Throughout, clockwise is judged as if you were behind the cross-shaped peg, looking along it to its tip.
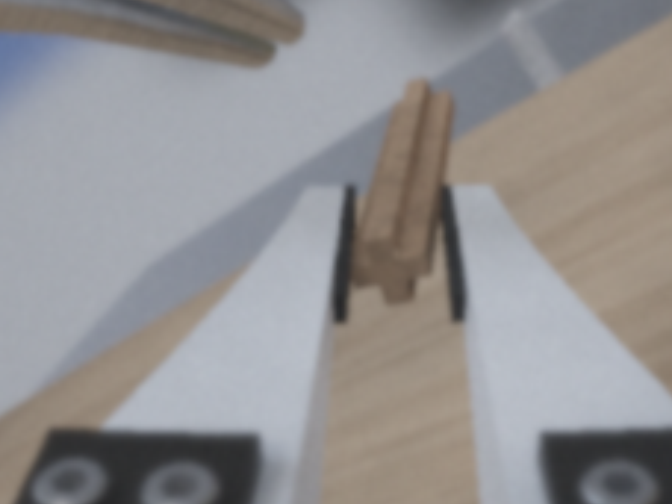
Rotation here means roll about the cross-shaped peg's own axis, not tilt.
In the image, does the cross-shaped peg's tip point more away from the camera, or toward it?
away
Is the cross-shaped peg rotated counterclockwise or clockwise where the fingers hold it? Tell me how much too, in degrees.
counterclockwise, 16°
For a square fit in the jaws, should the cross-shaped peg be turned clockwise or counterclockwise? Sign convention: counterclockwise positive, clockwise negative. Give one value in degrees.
-16
